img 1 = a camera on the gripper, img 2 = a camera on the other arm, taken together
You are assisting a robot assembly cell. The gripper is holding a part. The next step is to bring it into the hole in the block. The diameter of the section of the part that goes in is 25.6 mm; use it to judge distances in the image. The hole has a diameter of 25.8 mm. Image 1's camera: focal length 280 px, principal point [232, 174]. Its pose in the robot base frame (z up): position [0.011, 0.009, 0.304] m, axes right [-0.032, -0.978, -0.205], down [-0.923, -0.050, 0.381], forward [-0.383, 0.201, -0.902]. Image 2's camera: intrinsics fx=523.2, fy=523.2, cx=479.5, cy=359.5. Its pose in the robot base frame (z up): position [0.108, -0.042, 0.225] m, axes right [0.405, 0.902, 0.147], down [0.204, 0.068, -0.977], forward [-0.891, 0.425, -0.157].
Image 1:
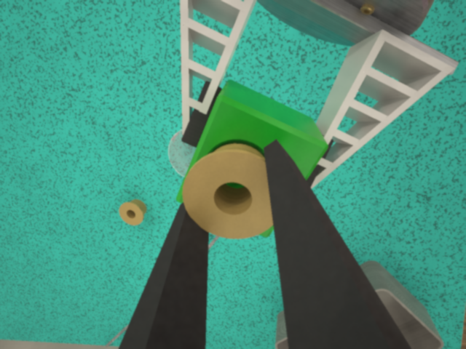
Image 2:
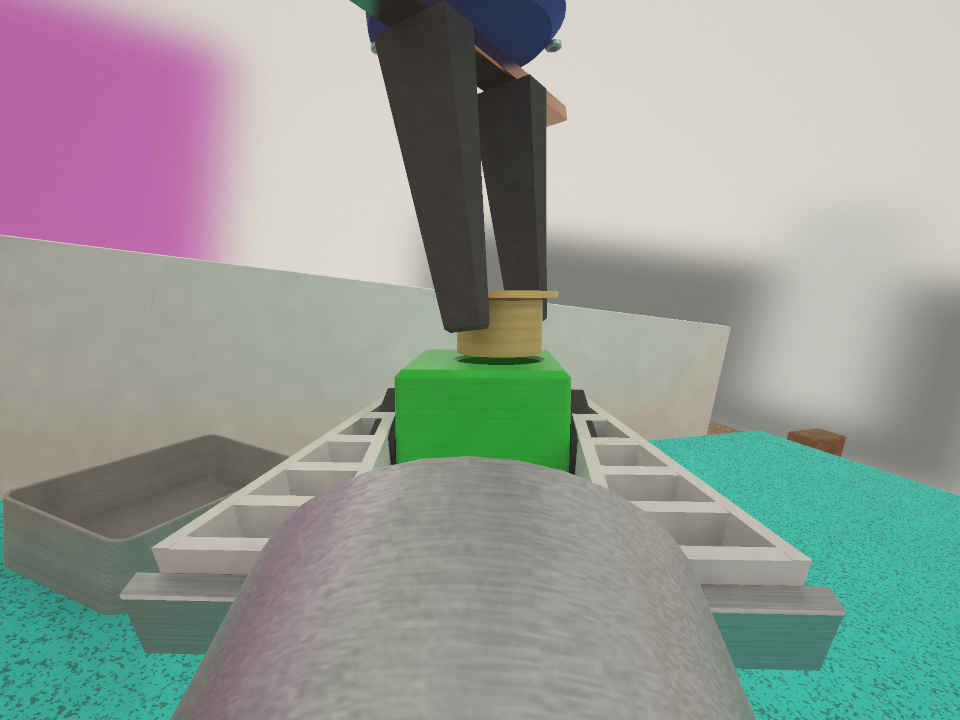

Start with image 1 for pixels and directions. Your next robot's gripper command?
It's lined up and straight, so push it straight in.
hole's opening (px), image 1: [237, 171]
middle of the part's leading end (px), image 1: [236, 173]
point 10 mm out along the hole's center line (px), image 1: [235, 183]
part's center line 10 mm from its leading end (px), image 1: [234, 186]
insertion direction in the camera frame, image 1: [0.08, -0.46, 0.88]
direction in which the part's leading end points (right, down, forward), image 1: [0.08, -0.46, 0.88]
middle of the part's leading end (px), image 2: [499, 352]
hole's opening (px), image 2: [498, 358]
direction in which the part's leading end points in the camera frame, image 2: [-0.01, 0.99, 0.13]
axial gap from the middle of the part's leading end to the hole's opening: 2 mm
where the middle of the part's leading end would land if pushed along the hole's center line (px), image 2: [499, 358]
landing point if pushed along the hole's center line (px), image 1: [237, 171]
